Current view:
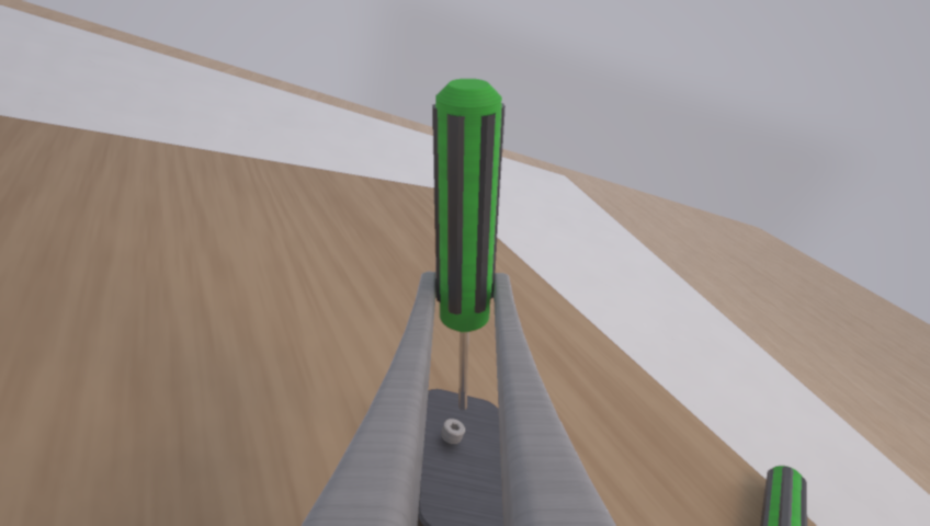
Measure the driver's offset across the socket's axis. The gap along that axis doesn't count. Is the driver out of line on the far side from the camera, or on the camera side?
On the camera side, 2.8 mm.
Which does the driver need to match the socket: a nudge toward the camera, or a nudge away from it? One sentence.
It needs a nudge away from the camera.
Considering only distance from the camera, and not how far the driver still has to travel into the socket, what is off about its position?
It is too close to the camera
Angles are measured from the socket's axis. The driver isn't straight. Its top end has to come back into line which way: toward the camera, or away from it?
away
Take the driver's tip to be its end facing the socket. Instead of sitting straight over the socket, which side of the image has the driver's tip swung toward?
Right
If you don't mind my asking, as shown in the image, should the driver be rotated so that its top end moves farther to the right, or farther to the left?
Its top end should move 13.9° farther to the right.
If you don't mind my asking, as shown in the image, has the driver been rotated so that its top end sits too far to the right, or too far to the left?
Its top end sits 13.9° too far to the left.
